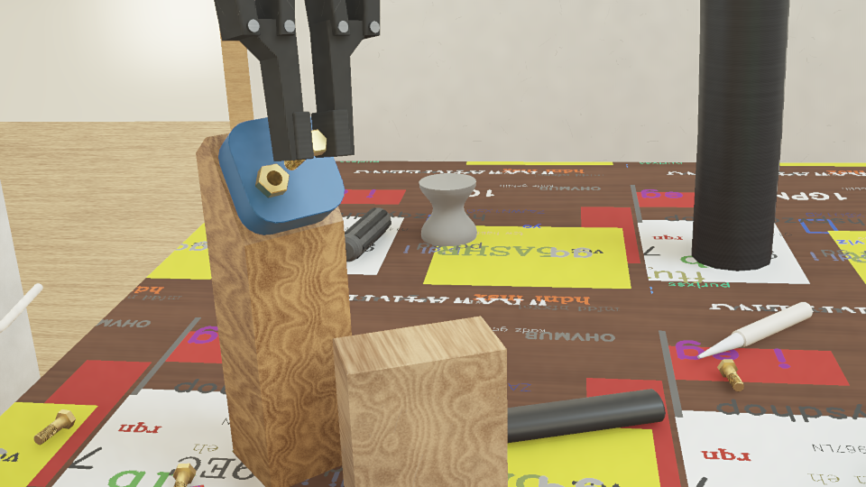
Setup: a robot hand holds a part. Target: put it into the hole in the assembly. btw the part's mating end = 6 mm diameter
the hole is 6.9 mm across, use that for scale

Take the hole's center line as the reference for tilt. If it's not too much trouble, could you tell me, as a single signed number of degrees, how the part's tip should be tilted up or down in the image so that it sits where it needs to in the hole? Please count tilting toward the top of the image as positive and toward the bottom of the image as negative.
+2°
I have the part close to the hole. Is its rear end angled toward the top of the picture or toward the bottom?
Top
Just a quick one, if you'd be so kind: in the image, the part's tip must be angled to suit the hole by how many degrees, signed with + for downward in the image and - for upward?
-2°
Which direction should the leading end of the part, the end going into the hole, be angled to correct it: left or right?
right
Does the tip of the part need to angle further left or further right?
Further right
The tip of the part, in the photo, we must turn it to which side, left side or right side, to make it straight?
right
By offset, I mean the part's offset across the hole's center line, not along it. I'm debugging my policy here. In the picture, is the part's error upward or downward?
Upward
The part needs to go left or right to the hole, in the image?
Left
